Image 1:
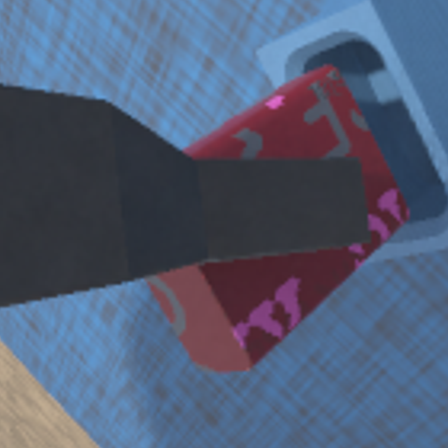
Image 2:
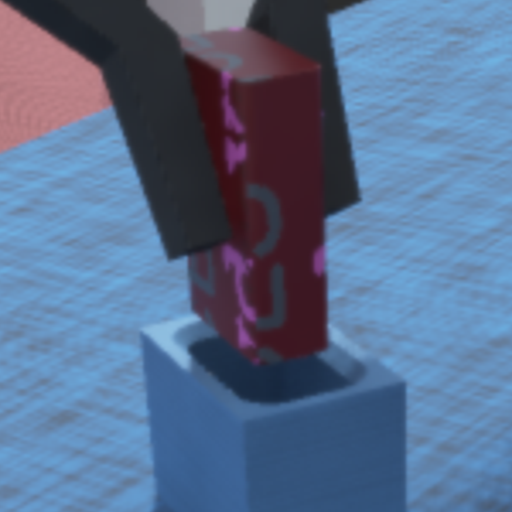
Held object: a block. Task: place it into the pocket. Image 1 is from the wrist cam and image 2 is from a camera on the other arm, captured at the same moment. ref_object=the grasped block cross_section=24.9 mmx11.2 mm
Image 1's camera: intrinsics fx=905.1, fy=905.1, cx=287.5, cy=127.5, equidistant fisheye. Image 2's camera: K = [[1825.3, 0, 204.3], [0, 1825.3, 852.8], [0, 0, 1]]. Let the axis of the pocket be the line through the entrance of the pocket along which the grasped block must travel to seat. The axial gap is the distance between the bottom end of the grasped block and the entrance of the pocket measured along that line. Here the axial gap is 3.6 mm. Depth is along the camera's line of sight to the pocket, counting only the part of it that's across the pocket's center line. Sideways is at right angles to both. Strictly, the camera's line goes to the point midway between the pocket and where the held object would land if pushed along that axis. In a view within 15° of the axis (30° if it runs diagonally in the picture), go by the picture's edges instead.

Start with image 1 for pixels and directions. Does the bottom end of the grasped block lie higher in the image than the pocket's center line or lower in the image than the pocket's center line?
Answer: Higher
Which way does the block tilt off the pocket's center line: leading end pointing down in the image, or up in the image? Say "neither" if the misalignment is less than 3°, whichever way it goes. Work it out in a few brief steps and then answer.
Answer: Leading end at (347, 150)
30 mm back along its center line: (210, 259)
If it were straight, that would be at (209, 258)
The difference has a component of 0.3 px down in the image
At about 8.34 px/mm, that's 0.3 / 8.34 = 0.0 mm
Its tail end leans asin(0.0 / 30) = 0° that way
Final answer: neither
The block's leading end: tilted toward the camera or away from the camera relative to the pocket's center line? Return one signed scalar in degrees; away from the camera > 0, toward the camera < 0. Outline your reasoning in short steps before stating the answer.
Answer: If it were straight, the block would be seen about 44° from end-on
It's seen about 44° from end-on
Its tail end leans 44 - 44 = 0°
Final answer: 0
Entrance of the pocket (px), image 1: (367, 142)
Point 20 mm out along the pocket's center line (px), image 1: (284, 208)
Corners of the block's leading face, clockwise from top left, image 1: (281, 83), (335, 61), (415, 219), (357, 232)
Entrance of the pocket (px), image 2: (267, 353)
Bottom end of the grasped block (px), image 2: (258, 328)
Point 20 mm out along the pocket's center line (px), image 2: (259, 209)
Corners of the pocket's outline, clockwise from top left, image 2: (177, 331), (274, 309), (362, 377), (259, 402)
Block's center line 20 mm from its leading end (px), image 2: (250, 181)
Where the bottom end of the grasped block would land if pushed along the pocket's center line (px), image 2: (259, 353)
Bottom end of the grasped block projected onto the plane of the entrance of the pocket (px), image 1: (361, 139)
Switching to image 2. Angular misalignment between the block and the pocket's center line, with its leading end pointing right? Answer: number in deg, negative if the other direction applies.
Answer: 0
